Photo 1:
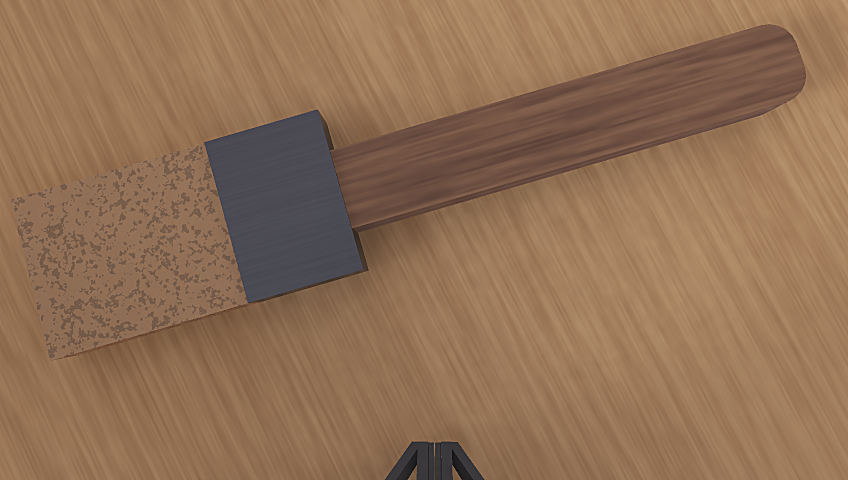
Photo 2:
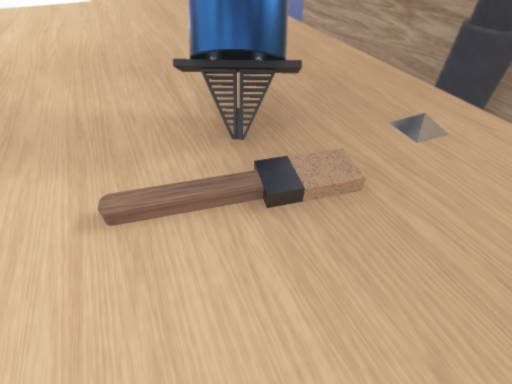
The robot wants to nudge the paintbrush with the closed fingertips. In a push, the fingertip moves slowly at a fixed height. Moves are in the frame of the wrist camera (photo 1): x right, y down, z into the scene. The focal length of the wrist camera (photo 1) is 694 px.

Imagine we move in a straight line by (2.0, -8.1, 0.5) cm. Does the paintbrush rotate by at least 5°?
Yes

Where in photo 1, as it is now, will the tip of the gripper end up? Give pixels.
(521, 92)

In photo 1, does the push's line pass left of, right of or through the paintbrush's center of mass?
Right of it
